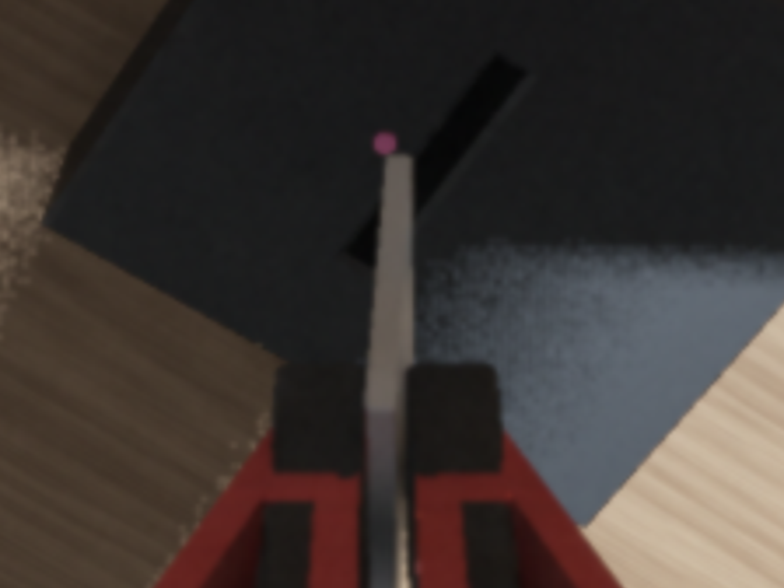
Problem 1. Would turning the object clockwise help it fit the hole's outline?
Yes.
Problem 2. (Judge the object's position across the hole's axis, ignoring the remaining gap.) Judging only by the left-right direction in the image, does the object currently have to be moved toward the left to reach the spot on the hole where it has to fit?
No
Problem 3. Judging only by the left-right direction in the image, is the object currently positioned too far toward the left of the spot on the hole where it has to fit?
Yes
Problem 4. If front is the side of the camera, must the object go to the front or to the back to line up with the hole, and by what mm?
To the front, 5 mm.
